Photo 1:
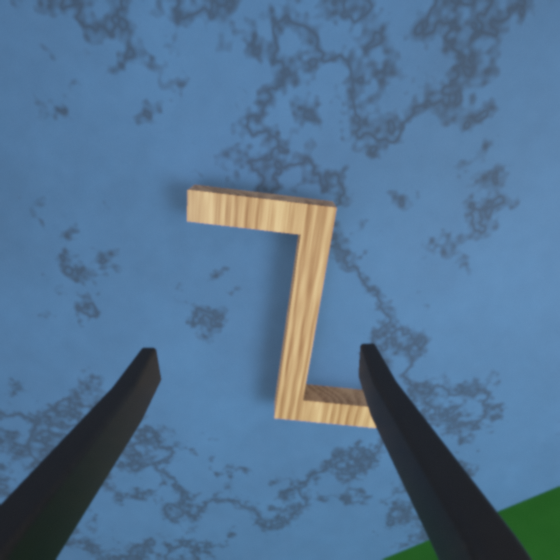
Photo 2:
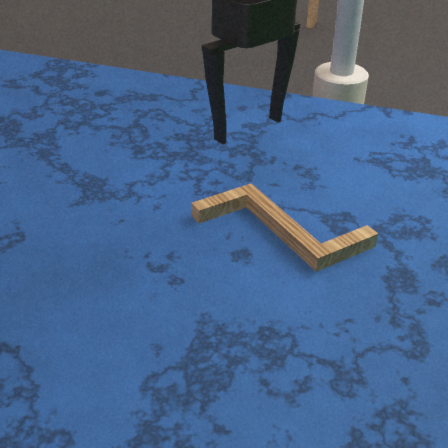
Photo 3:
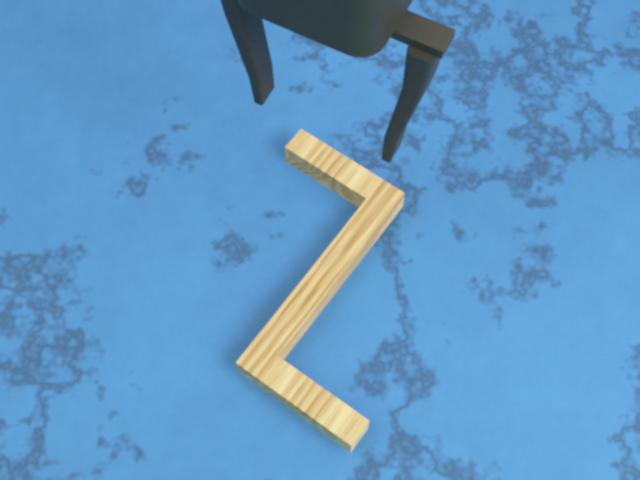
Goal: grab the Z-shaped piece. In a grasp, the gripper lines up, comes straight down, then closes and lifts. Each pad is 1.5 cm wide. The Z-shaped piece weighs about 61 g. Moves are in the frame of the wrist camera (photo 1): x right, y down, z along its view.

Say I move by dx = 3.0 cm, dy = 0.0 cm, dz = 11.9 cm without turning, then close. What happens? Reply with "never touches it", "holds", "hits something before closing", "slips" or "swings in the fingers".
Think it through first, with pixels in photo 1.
Open fingertips: (258, 325) and (367, 323)
Their height above the table: 1.2 cm
Way in: clear.
The fingers overlap it by 0.7 cm from their tips.
Width at the pads: 1.9 cm
Once gripped, the pads press on it about 5° from head-on.
Weight: about 61 g
Center of mass: (301, 318), 0.4 cm horizontally from the middle of where it's gripped
The pads can hold that.
Answer: holds

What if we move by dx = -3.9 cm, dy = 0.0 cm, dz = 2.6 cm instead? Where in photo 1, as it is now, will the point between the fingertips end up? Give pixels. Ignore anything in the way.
(171, 350)

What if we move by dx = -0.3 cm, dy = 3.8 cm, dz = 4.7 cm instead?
(257, 421)
